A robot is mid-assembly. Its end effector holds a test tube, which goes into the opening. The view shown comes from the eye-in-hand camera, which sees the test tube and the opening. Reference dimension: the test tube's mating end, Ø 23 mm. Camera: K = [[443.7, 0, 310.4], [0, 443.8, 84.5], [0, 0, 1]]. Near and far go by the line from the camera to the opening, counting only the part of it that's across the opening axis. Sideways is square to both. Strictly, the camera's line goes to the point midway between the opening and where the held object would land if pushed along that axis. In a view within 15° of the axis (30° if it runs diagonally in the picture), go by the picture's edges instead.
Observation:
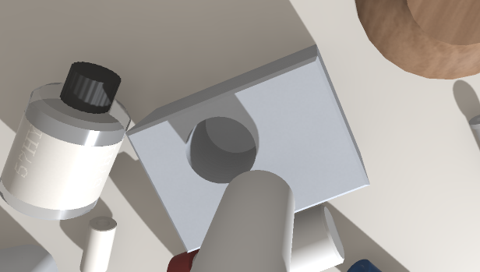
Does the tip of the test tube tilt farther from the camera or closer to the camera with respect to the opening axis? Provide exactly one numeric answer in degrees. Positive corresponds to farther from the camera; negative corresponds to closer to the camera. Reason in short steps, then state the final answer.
Tip at (259, 202)
30 mm back along its center line: (245, 258)
If it were straight, that would be at (245, 258)
The difference has a component of 0.1 px closer to the camera
At about 3.55 px/mm, that's 0.1 / 3.55 = 0.0 mm
Its back end leans asin(0.0 / 30) = 0° that way
=> 0

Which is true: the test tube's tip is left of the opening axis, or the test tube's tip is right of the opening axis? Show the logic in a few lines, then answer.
Tip at (259, 202), opening at (220, 150)
Gap along the axis ≈ 9.2 mm
Pushed straight in, it lands at (262, 189)
Its miss has a component of 52.4 px right
Scale that way ≈ 2.99 px/mm
Offset = 52.4 / 2.99 = 17.5 mm
=> Right

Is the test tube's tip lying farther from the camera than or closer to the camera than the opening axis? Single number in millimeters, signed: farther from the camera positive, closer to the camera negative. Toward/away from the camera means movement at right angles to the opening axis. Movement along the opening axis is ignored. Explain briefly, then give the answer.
Tip at (259, 202), opening at (220, 150)
Gap along the axis ≈ 9.2 mm
Pushed straight in, it lands at (262, 189)
Its miss has a component of 22.7 px farther from the camera
Scale that way ≈ 2.78 px/mm
Offset = 22.7 / 2.78 = 8.2 mm
=> 8.2
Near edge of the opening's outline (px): (232, 119)
